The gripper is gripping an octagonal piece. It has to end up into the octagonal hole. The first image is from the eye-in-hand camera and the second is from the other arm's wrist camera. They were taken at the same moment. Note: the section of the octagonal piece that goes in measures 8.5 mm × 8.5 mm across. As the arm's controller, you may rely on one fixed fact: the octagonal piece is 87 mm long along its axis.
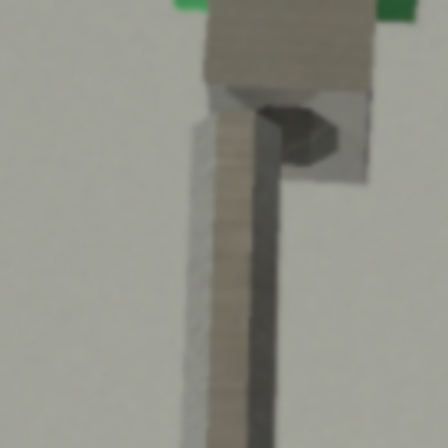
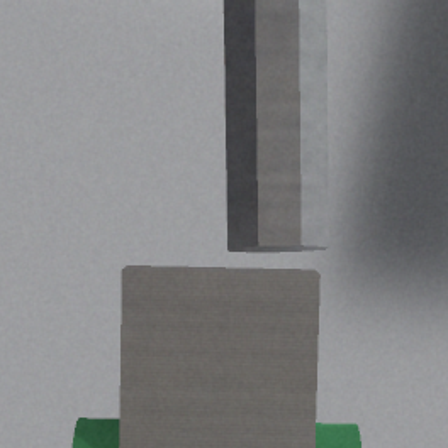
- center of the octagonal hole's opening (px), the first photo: [288, 136]
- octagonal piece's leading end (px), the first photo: [237, 138]
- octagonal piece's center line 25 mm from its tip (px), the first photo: [230, 372]
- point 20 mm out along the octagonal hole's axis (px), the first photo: [276, 319]
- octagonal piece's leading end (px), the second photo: [277, 249]
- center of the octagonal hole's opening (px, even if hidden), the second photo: [221, 271]
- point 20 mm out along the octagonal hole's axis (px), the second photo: [226, 39]
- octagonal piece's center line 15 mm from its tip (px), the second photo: [274, 71]
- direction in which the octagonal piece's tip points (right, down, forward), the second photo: [0.02, 1.00, 0.08]
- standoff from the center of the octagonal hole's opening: 1.9 mm
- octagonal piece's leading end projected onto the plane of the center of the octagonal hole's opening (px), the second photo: [276, 271]
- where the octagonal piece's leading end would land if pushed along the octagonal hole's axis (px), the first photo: [238, 120]

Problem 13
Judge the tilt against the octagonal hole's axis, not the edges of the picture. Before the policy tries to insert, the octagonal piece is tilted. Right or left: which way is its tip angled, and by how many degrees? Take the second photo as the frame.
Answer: Right, 2 degrees

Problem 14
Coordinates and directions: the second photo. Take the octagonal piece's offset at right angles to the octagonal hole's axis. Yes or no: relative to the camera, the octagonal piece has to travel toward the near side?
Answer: No

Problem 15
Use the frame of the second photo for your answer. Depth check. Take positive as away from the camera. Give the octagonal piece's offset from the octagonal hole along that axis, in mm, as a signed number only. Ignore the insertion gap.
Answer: -2.0

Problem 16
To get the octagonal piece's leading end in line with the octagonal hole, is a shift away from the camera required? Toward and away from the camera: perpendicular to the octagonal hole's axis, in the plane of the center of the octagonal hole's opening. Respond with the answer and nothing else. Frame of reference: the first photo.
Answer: yes

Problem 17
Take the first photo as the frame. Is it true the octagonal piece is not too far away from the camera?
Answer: Yes
